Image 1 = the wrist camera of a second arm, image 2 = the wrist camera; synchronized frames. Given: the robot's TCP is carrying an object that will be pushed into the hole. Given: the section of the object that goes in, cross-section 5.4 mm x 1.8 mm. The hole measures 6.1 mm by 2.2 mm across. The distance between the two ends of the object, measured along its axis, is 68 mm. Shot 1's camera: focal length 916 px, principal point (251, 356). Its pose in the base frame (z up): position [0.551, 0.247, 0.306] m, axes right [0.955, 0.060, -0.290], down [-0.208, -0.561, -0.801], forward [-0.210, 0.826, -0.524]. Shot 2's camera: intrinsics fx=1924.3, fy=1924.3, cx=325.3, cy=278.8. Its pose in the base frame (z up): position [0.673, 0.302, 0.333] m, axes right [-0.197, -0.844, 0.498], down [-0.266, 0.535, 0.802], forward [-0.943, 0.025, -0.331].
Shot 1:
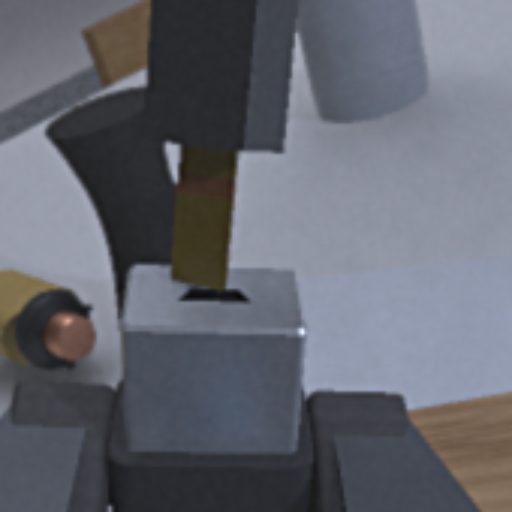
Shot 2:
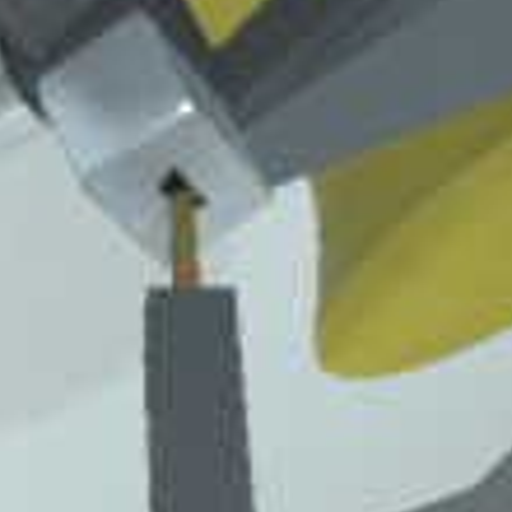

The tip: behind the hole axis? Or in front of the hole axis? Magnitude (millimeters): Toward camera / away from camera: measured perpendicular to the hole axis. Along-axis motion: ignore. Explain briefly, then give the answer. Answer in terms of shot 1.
Shot 1: tip at (202, 284), hole at (214, 295)
Shot 2: tip at (180, 209), hole at (180, 193)
Let g be the gap along the axis, d the offset away from shot 1's camera, and s the offset to the right in shot 1
s ≈ -1.0 mm
In shot 1 it looks 0.8 mm out along the axis: 0.88 g + 0.48 d = 0.8
In shot 2 it looks -0.6 mm across the axis (right is positive): -0.98 d - 0.2 s = -0.6
Solving: g = 0.5 mm, d = 0.8 mm
Answer: behind, 0.8 mm

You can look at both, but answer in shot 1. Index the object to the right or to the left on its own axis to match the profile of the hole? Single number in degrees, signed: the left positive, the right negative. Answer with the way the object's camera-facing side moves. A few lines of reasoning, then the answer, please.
Across its tip, its midline runs from (177, 279) to (229, 290)
Matched to the hole, that would run from (171, 282) to (233, 287)
So it's rolled about 32° to the left
Answer: -32

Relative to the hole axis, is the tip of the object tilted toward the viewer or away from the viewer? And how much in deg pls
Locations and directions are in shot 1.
toward, 17°
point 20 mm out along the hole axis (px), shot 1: (221, 48)
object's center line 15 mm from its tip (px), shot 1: (217, 98)
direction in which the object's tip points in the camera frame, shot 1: [-0.09, 0.96, 0.26]
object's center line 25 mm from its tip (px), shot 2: (198, 477)
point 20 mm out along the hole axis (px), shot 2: (271, 374)
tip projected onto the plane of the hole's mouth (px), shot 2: (178, 205)
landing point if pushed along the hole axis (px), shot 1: (202, 290)
